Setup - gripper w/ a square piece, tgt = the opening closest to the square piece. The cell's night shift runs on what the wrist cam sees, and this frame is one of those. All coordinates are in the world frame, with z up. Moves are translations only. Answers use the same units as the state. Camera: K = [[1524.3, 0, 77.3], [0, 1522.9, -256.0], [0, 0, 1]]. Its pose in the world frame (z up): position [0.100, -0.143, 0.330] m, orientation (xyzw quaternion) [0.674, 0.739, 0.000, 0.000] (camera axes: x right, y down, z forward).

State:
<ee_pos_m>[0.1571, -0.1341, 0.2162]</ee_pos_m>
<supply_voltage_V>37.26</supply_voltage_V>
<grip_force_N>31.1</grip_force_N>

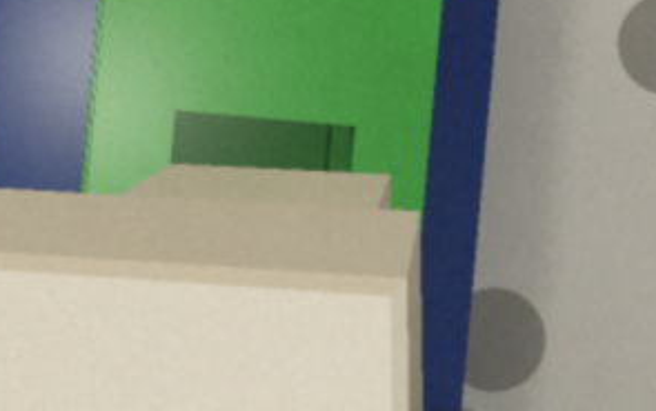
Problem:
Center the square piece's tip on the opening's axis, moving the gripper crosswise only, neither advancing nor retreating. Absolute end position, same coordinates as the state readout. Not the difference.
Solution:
[0.1610, -0.1314, 0.2162]
